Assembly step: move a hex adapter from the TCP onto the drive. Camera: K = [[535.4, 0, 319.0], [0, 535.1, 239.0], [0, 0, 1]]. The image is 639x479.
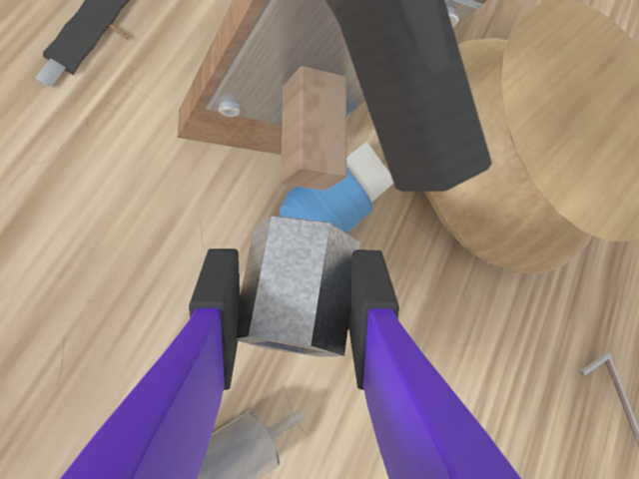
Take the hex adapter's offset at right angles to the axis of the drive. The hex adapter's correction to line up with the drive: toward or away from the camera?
Away
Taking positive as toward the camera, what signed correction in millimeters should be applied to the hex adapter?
-3.1 mm
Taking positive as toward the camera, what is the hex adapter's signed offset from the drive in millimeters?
+3.1 mm
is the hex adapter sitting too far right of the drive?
no
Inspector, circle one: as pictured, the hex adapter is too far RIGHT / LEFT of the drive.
Left
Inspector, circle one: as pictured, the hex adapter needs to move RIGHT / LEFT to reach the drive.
Right
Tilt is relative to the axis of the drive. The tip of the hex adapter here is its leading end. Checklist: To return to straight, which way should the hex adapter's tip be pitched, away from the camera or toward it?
The tip should be pitched 5° toward the camera.
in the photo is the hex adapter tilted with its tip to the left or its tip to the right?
right
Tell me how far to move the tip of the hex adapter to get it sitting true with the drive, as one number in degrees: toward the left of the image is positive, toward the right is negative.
9°
